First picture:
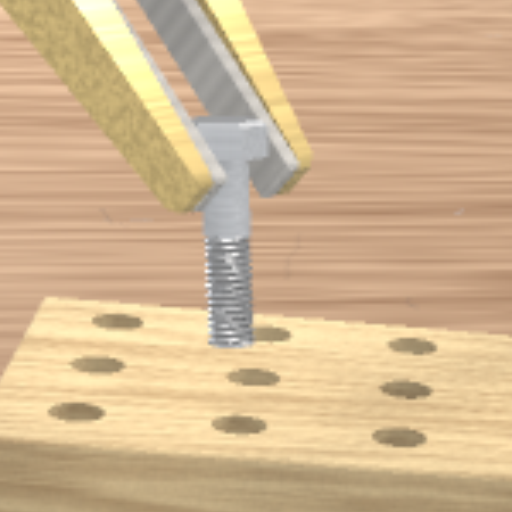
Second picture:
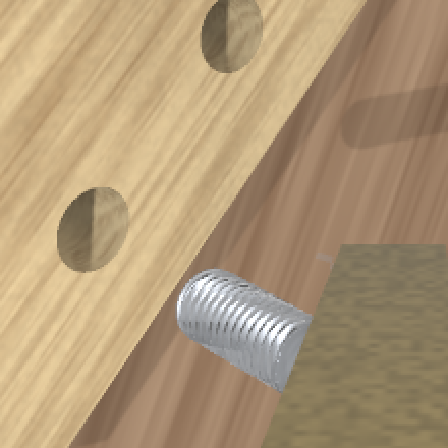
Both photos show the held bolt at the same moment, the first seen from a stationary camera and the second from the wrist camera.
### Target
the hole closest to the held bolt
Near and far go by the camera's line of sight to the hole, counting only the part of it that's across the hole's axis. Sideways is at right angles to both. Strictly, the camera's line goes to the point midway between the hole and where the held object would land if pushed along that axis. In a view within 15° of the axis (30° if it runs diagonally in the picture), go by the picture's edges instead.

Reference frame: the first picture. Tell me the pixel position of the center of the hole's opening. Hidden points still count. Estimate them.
x=239, y=424
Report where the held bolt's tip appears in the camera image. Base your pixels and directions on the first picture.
x=231, y=344
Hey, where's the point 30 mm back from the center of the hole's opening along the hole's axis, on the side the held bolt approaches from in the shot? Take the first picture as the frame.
x=245, y=198
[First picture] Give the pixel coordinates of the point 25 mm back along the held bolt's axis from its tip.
x=223, y=143
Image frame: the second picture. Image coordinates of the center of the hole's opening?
x=93, y=229
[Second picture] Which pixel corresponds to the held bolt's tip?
x=206, y=303
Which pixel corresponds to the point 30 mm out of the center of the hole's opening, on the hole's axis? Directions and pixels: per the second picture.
x=354, y=345
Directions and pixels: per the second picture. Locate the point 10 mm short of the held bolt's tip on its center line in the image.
x=278, y=343
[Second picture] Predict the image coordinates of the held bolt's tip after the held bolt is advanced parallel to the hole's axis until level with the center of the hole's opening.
x=113, y=260
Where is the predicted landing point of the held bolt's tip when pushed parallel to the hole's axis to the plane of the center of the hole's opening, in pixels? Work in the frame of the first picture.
x=229, y=433
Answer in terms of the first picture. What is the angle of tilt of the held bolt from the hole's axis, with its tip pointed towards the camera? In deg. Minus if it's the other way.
8
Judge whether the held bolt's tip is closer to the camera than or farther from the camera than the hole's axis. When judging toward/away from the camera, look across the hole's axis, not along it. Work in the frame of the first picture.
Closer
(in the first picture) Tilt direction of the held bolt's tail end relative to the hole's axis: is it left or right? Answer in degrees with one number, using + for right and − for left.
-4
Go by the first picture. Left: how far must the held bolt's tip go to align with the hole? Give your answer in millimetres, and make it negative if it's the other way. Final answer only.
-1
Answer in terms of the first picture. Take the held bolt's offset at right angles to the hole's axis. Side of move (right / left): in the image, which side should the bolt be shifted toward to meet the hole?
Right
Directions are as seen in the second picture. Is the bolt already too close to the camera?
No
